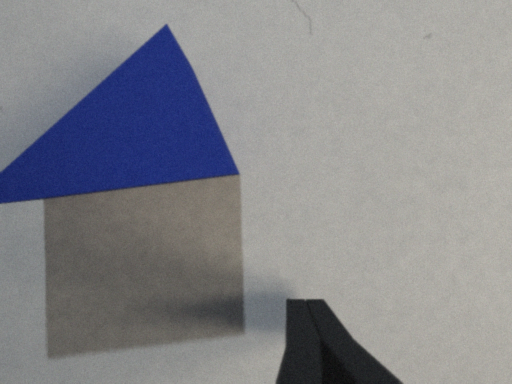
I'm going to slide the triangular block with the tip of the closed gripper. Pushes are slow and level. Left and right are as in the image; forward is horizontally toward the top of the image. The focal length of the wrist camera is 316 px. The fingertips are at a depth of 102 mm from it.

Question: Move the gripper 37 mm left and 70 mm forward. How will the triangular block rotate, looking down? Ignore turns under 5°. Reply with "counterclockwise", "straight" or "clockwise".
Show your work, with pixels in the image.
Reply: The push goes from [304, 325] to [188, 105].
In the image, it goes mostly up.
The center of mass is at [142, 142]. Projected to the push's height, it's at [148, 144].
The push's line passes right of the center of mass.
Pushing up, right of the center of mass, turns it counterclockwise.
Answer: counterclockwise

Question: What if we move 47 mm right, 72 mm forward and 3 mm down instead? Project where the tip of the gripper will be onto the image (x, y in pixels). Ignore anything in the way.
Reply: [449, 102]
